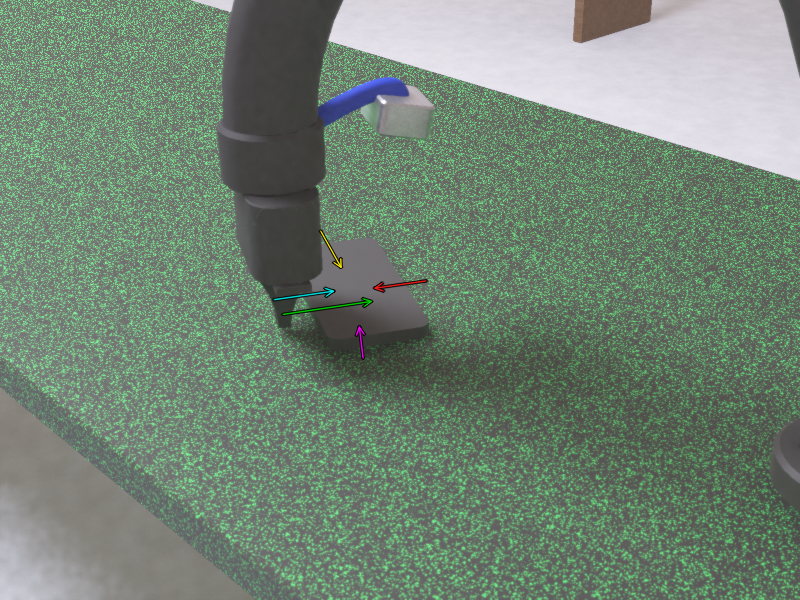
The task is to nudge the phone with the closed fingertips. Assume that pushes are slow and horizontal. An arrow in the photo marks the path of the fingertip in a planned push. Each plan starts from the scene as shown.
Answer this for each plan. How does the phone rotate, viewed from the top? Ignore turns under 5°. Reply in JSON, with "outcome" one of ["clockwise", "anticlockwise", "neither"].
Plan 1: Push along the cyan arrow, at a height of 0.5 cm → {"outcome": "neither"}
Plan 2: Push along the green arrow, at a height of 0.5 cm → {"outcome": "anticlockwise"}
